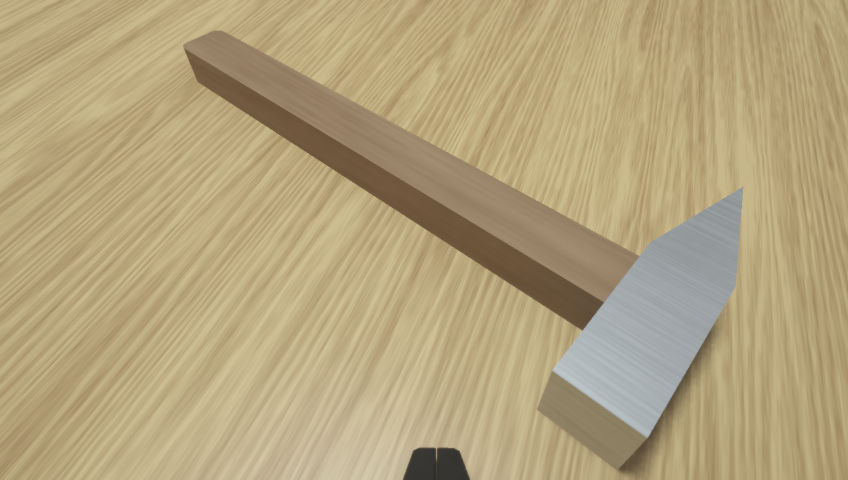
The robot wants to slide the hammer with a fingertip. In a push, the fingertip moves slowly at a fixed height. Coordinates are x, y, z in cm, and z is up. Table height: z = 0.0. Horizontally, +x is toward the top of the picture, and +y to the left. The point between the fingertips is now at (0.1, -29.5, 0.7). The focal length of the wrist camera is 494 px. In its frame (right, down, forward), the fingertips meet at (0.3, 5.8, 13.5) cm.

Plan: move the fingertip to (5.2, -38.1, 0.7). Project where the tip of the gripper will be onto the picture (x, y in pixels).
(689, 295)

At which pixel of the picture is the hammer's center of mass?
(599, 289)

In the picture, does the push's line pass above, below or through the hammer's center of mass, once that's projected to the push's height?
Below it

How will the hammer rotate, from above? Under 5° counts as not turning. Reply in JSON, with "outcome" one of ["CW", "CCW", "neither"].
{"outcome": "CCW"}
